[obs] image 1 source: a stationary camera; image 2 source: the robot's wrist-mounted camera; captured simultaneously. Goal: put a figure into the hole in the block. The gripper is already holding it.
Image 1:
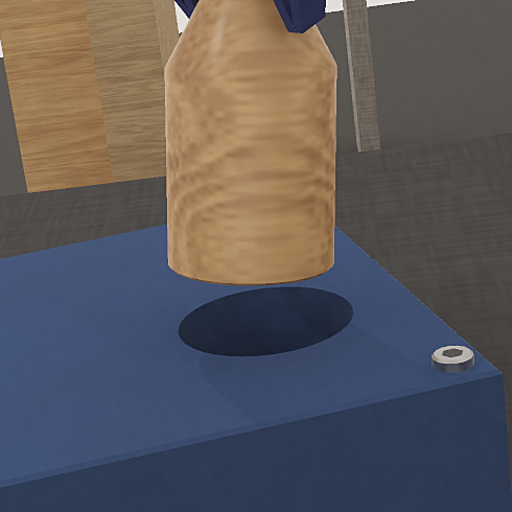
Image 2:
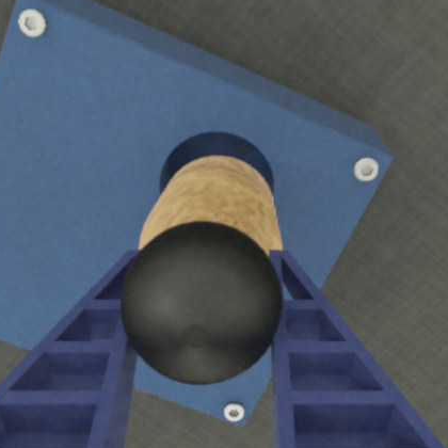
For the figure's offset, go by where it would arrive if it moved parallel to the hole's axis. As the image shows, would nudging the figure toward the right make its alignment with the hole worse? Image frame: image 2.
Yes
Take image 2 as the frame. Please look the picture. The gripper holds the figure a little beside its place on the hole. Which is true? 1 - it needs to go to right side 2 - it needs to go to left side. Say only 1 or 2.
2
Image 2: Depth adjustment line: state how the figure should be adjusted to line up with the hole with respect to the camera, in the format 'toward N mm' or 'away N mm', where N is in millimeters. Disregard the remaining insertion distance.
toward 2.0 mm
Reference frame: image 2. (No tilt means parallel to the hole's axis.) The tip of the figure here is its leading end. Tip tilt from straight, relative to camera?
8.7° away from the camera.
